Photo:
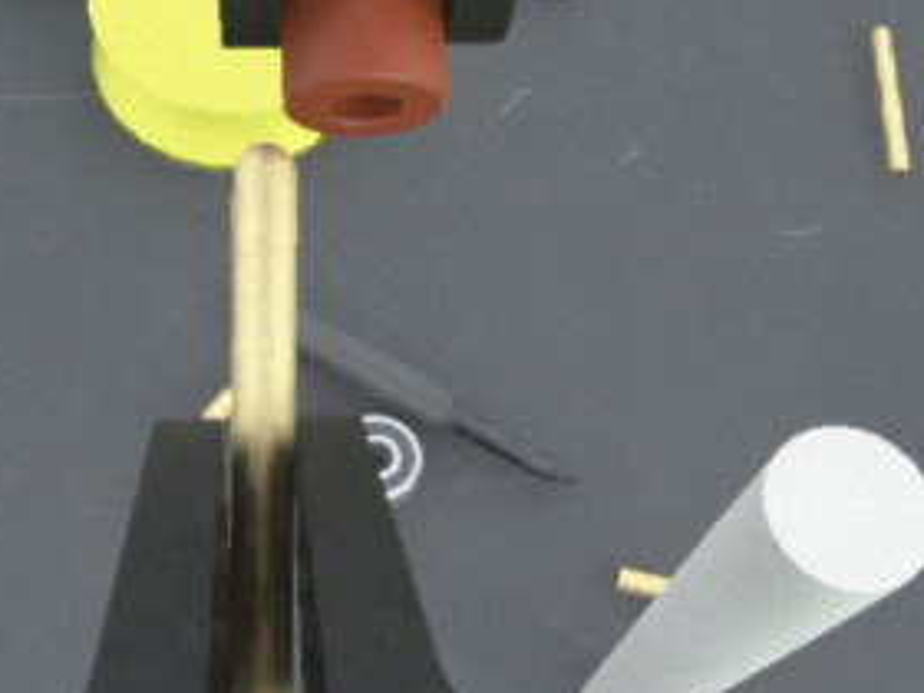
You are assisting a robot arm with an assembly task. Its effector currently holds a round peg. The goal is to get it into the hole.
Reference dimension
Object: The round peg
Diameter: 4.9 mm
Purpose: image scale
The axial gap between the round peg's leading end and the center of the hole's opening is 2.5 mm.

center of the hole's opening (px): [364, 110]
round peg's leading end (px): [265, 142]
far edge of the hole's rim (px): [364, 123]
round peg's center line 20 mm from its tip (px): [263, 396]
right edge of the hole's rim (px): [402, 108]
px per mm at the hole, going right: 12.7
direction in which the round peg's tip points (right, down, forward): [0.01, -1.00, 0.09]
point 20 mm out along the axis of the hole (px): [376, 358]
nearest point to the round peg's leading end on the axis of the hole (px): [366, 139]
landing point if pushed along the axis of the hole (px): [264, 112]
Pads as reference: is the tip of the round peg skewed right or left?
right
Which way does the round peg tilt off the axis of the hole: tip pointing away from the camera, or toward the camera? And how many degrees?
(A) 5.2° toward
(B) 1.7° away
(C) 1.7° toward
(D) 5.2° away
A
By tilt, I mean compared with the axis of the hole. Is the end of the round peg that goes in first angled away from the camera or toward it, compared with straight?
toward
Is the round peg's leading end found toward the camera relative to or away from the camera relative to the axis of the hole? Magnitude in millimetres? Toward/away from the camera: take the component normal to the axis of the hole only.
0.3 mm toward
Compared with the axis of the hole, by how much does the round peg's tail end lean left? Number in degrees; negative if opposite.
2.6
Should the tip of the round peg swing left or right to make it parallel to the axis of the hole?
left
